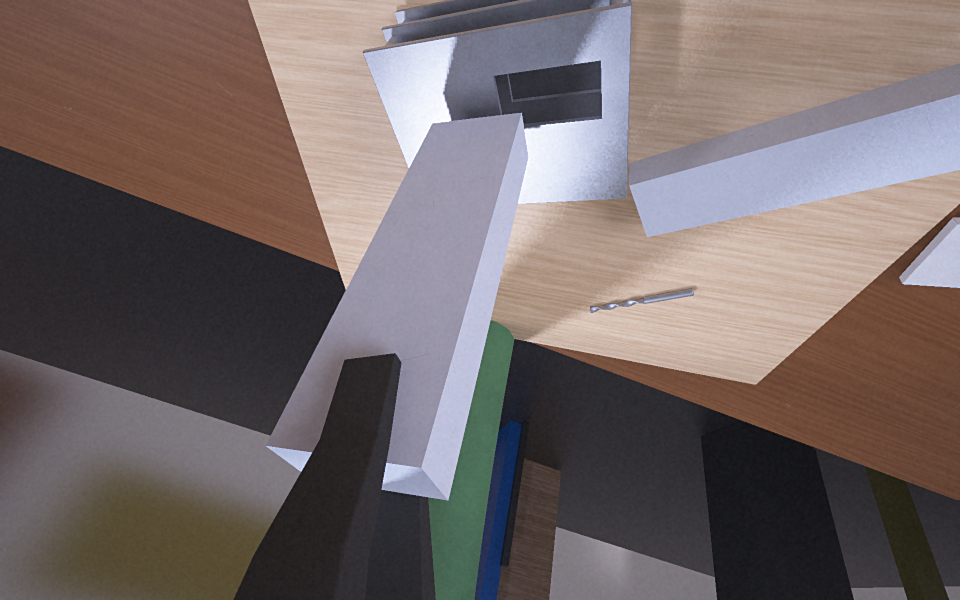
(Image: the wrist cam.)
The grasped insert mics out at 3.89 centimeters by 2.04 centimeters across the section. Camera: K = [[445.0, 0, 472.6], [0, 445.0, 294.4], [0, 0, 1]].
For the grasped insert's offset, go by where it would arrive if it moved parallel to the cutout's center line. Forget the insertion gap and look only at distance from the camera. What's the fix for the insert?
Move it toward the camera.
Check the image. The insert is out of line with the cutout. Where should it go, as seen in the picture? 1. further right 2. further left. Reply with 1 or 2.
1
